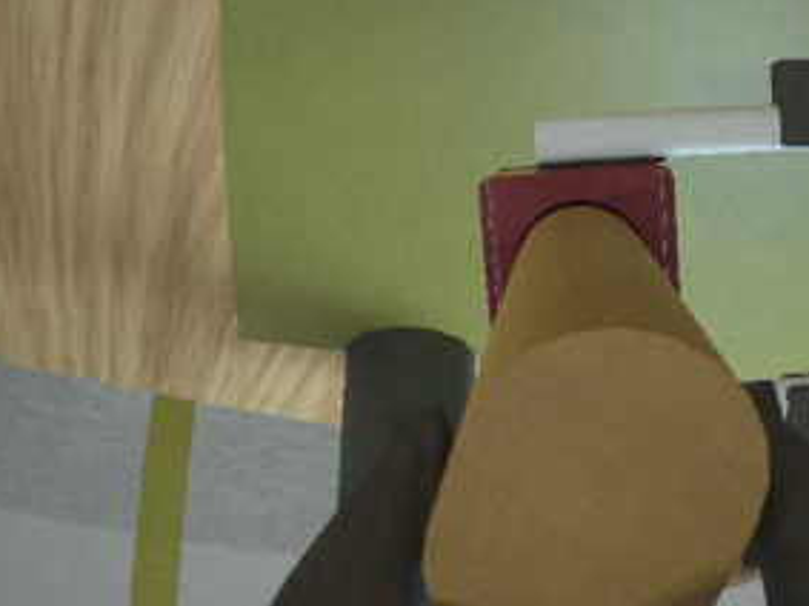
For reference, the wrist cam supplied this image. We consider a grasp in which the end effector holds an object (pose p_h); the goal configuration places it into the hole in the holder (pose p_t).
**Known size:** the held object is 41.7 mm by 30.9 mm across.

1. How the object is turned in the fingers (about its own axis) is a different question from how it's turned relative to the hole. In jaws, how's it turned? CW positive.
+25°

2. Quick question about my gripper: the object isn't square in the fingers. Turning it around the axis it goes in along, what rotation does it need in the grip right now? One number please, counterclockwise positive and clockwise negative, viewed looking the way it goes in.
25°

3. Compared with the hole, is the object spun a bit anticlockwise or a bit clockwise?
clockwise

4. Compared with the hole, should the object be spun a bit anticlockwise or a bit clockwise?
anticlockwise

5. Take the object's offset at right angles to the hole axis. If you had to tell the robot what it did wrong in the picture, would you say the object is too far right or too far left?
I'd say it's too far left.

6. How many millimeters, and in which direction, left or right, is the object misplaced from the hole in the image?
2 mm, left

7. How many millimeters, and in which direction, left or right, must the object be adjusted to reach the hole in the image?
2 mm, right
